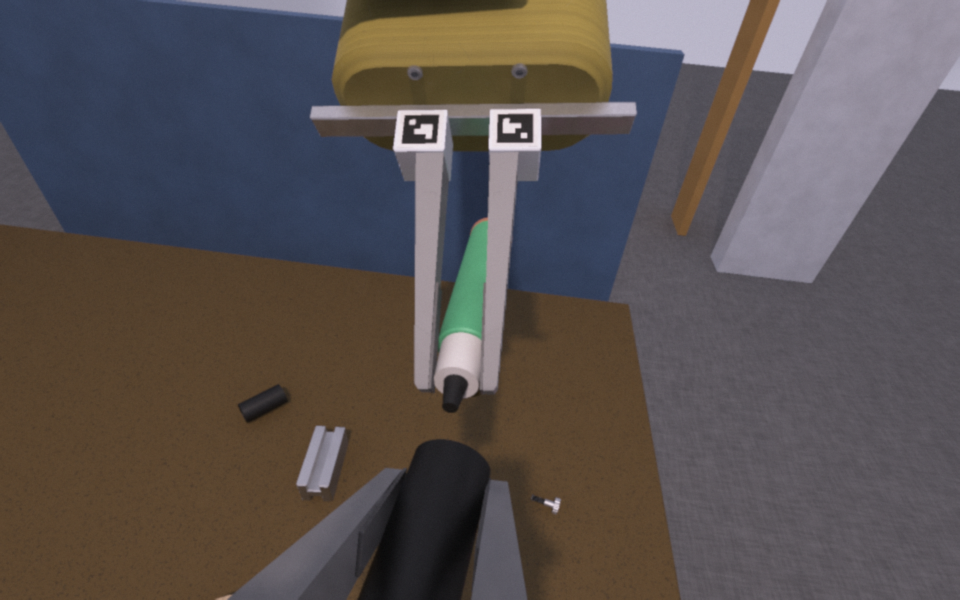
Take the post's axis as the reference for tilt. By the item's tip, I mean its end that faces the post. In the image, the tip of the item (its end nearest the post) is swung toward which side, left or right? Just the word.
right
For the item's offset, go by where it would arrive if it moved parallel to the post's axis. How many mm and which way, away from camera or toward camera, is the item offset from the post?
5 mm toward the camera.
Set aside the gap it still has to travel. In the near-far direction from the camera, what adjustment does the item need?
Move it farther from the camera.
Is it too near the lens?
Yes
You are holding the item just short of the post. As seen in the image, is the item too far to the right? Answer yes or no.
Yes
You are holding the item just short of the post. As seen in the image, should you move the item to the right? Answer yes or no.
No
